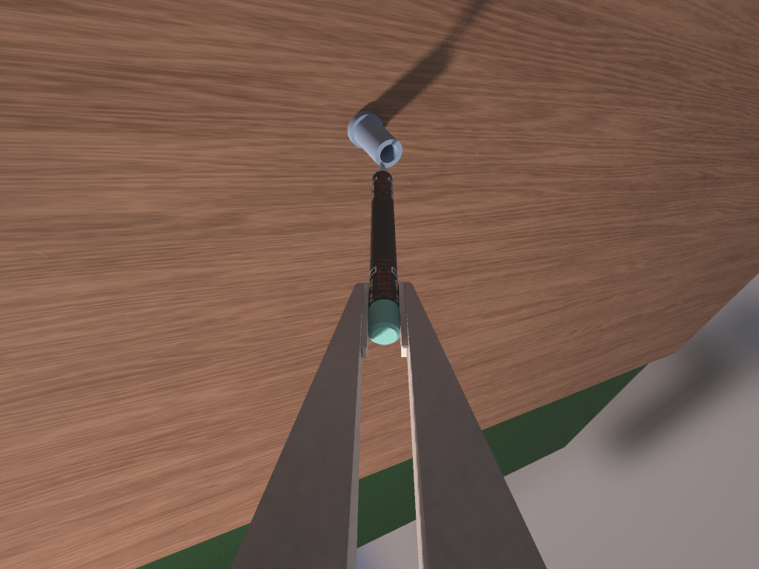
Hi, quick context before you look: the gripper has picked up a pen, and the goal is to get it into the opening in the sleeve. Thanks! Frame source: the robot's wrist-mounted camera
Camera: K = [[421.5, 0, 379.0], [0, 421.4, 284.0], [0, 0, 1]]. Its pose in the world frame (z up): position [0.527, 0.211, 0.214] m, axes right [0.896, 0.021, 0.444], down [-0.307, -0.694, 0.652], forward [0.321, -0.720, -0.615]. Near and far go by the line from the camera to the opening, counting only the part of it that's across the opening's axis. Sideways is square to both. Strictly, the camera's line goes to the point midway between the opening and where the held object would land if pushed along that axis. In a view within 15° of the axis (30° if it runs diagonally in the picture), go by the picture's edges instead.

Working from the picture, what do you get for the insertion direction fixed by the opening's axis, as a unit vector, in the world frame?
[0.00, 0.00, -1.00]
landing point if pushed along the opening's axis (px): (377, 157)
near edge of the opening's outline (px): (383, 148)
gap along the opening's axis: 5.0 mm
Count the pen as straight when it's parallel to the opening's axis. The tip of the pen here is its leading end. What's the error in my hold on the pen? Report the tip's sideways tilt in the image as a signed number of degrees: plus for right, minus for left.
16°
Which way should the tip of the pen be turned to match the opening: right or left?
Left
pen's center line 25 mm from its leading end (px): (382, 185)
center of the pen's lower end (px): (381, 162)
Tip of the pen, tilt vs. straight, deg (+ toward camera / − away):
-22°
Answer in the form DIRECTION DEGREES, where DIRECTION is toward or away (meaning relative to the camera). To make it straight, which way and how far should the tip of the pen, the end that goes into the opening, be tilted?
toward 22
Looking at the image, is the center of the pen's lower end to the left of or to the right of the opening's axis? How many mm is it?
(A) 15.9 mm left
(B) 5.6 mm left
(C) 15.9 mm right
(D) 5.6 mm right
B
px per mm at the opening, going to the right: 1.9
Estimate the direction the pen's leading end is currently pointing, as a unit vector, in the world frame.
[0.44, -0.09, -0.89]
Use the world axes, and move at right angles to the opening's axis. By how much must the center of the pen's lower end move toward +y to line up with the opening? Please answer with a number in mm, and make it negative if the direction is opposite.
0.8
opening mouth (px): (389, 153)
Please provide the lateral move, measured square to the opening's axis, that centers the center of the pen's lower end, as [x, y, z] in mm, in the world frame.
[6.7, 0.8, 0.0]
